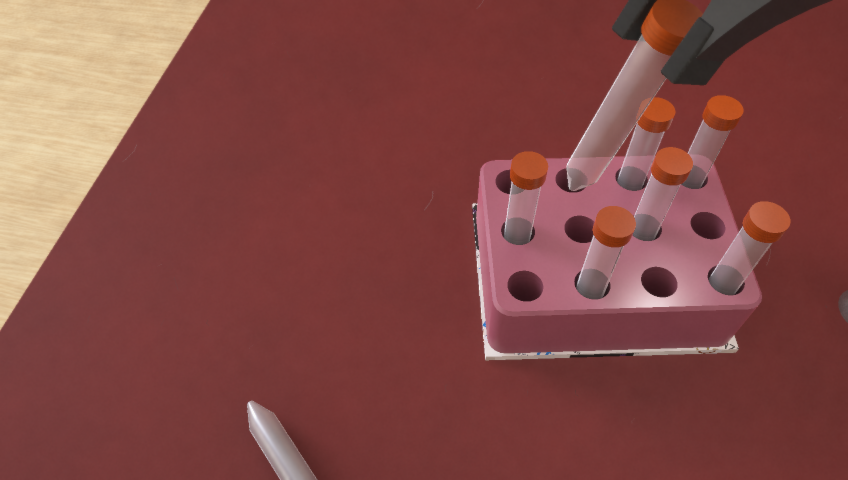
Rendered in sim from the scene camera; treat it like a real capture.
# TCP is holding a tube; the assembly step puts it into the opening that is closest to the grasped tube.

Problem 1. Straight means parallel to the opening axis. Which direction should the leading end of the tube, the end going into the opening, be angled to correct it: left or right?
right

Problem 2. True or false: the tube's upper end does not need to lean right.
true

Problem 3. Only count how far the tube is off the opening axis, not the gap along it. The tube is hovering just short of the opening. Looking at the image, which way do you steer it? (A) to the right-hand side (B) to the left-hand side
B

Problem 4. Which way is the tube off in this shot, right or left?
It's off to the right.

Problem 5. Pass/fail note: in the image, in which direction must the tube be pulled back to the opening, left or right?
Left

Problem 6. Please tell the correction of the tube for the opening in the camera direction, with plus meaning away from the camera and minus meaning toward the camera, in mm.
-10.6 mm

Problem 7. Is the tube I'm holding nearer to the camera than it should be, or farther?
It's farther than it should be.

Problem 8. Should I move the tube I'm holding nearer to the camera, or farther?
I should move it nearer.

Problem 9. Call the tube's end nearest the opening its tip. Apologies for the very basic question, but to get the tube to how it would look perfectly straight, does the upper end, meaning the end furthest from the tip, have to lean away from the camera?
Yes

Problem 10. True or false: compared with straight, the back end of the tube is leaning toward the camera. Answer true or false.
true

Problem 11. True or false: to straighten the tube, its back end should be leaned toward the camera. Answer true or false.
false
